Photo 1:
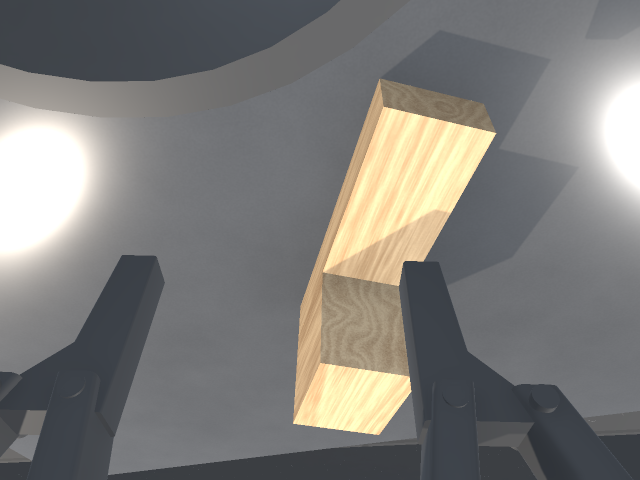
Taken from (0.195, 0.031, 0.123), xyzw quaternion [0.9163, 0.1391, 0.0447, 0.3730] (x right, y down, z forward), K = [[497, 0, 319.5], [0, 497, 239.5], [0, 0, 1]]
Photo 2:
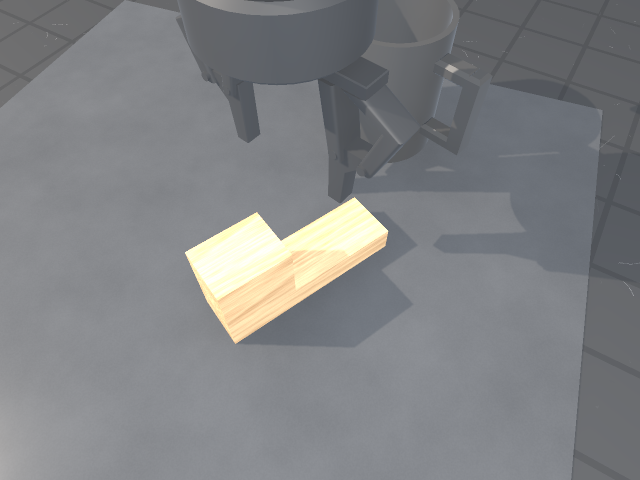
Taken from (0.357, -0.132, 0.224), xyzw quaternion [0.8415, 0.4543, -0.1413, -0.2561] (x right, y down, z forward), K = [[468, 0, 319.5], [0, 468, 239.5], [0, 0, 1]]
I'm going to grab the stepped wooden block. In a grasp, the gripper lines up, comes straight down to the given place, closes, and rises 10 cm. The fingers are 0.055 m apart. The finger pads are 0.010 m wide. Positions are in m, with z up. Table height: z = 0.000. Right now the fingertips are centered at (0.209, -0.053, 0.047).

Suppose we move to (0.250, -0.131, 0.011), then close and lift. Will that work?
No.
